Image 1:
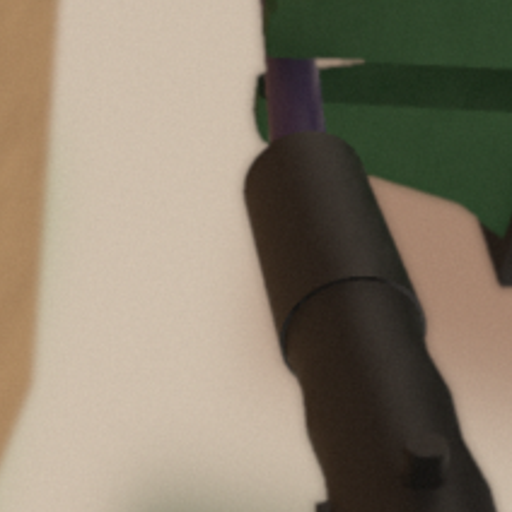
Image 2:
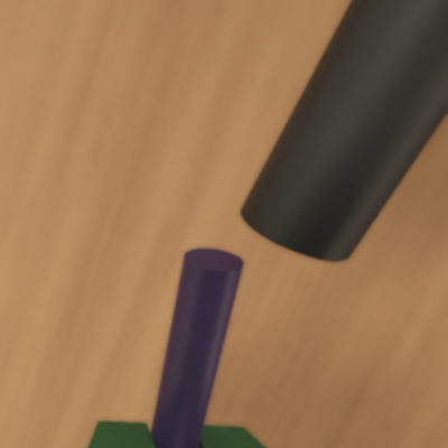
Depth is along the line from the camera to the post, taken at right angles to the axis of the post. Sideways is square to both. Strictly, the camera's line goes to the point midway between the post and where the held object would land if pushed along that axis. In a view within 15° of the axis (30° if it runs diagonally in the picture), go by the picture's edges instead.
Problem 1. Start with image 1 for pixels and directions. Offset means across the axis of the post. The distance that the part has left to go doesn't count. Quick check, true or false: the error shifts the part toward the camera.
True

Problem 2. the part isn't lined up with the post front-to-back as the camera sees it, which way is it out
forward, toward the camera

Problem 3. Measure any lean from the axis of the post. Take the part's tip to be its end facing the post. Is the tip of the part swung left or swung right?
It's swung left.

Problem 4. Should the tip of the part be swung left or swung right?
It should be swung right.

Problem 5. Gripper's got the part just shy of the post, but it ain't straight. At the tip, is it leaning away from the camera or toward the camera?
Away

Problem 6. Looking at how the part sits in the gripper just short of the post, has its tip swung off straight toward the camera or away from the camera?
Its tip has swung 13° away from the camera.
